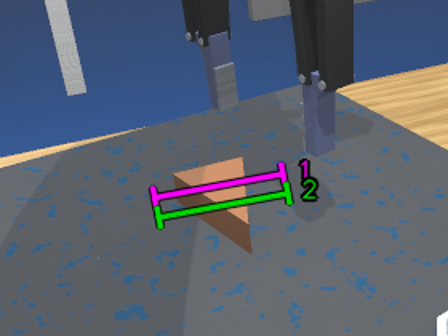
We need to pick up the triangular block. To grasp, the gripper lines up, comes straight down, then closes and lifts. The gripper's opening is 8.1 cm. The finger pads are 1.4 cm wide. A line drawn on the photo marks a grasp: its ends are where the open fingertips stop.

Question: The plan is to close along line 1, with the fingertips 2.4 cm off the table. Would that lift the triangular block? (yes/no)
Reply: no
